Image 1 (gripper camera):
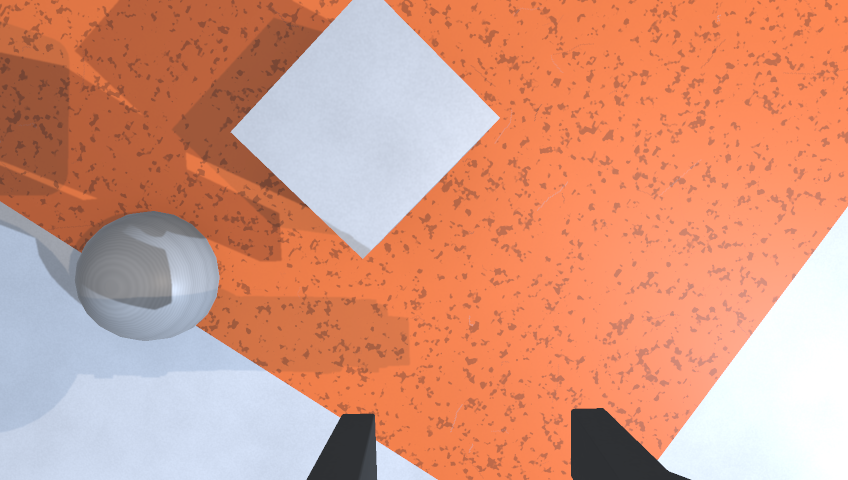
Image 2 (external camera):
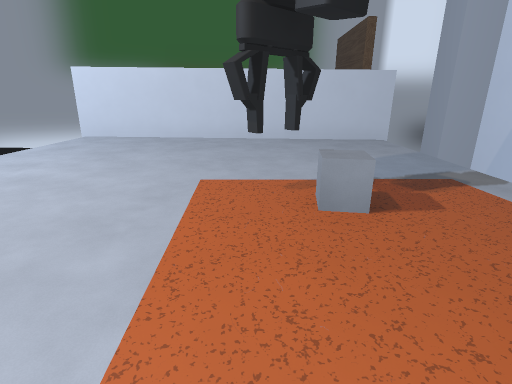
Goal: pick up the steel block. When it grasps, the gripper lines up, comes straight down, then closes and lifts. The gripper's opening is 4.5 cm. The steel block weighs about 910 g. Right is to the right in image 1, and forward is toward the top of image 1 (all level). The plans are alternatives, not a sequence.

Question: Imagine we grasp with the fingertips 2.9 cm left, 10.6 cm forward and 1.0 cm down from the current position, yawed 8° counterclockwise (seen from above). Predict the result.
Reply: The fingers miss it, and close on air.

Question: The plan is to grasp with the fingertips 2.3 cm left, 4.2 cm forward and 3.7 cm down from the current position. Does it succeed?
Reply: No

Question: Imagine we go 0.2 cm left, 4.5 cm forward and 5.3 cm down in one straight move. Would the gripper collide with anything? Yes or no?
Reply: Yes
